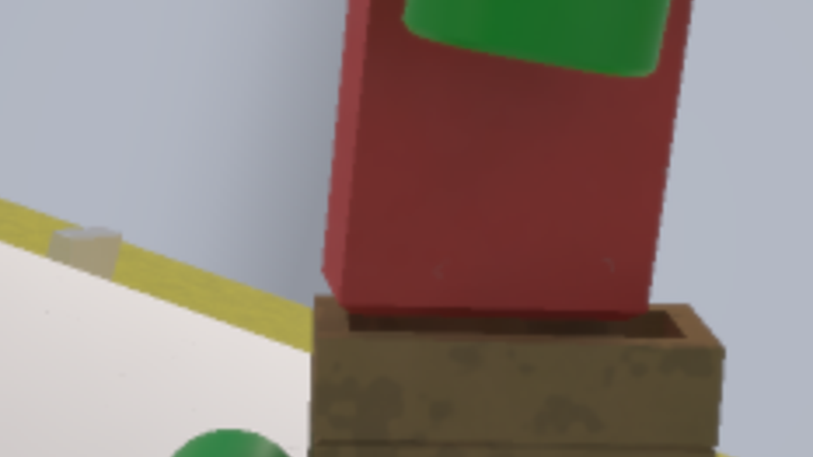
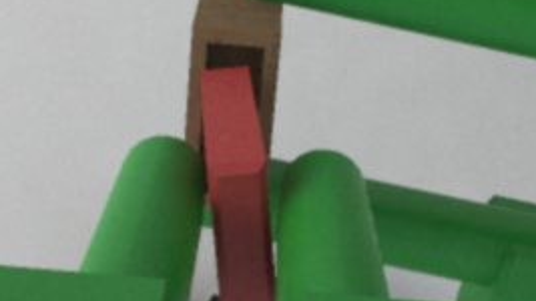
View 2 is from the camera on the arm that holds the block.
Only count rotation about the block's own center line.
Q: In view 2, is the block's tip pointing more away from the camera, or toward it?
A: away

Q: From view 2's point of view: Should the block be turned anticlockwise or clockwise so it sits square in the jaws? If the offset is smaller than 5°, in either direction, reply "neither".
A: clockwise

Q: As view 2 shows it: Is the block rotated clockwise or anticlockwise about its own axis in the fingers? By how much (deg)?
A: 9.1° anticlockwise
